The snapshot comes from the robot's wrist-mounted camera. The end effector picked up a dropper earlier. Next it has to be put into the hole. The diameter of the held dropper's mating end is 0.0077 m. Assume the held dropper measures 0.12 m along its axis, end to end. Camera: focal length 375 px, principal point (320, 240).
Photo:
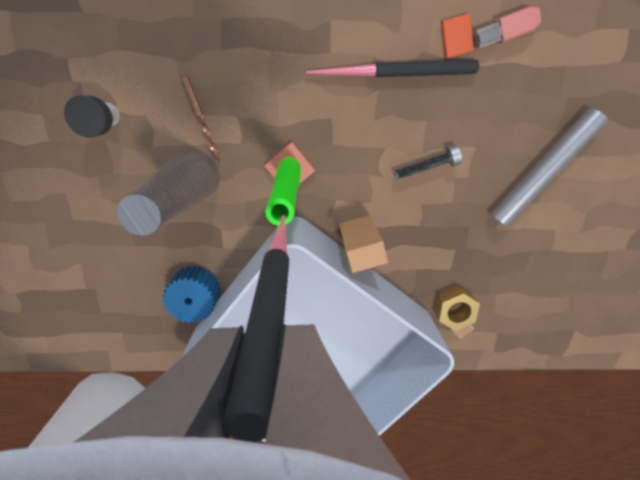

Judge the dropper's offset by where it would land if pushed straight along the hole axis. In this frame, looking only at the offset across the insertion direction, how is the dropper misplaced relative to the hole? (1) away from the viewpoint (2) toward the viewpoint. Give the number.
1

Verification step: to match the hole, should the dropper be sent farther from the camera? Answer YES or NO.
NO

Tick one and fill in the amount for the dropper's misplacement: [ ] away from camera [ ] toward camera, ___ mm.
Away from camera, 1.8 mm

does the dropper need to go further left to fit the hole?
yes

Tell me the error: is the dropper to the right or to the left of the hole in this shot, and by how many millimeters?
To the right, 2.2 millimeters
